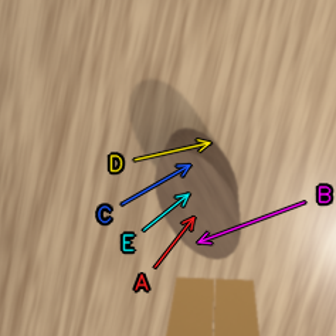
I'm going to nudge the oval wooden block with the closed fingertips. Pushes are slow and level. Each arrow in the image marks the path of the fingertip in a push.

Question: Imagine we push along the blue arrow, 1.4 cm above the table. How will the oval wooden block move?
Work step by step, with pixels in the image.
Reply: The push goes from (122, 204) to (189, 165).
In the image, it goes mostly right.
The center of mass is at (200, 189). Projected to the push's height, it's at (201, 184).
The push's line passes above the center of mass.
Pushing right, above the center of mass, turns it clockwise.
Answer: It slides, and turns clockwise by about 35° (seen from above).
